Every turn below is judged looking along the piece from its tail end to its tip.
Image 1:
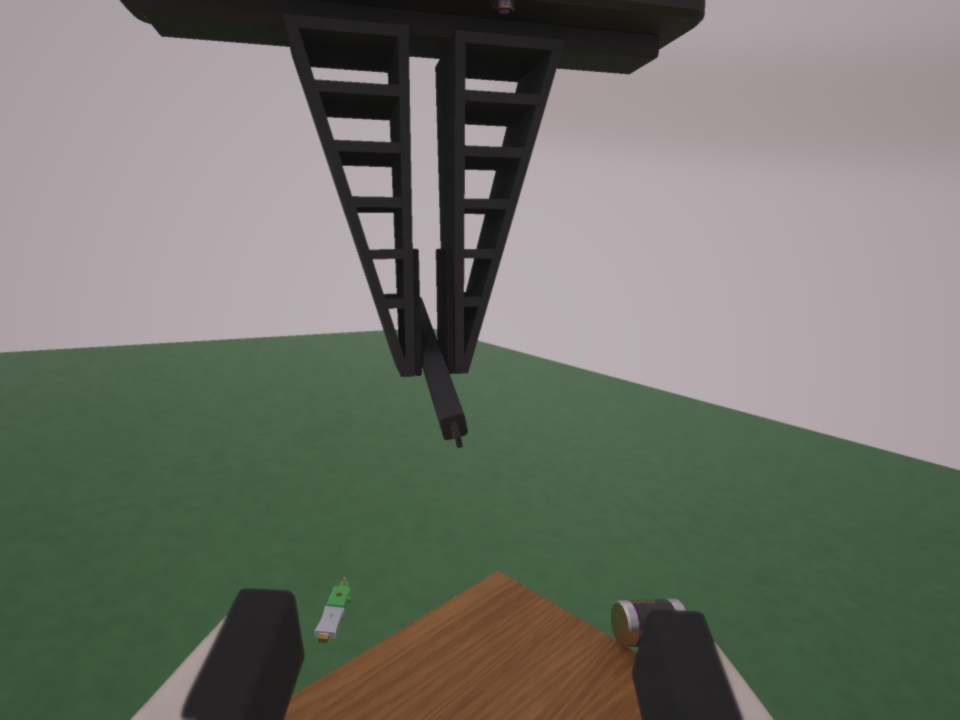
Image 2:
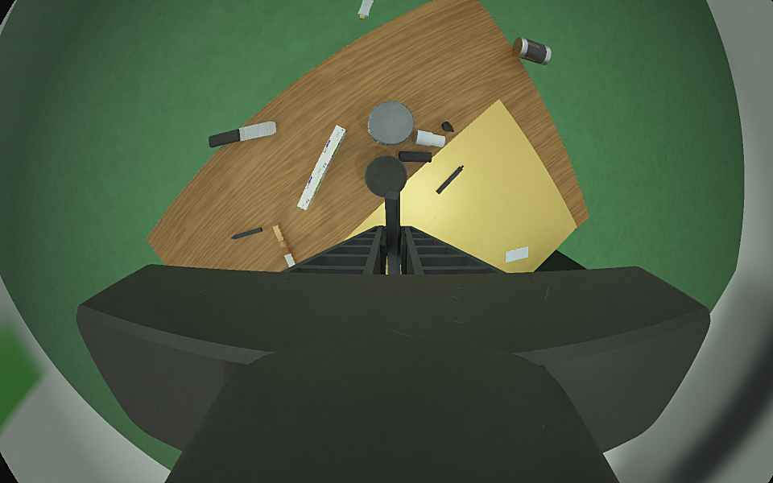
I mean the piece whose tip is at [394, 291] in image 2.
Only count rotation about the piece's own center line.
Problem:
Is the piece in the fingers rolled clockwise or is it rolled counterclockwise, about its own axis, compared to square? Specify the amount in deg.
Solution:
13 degrees clockwise
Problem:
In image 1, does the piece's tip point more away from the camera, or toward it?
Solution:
toward
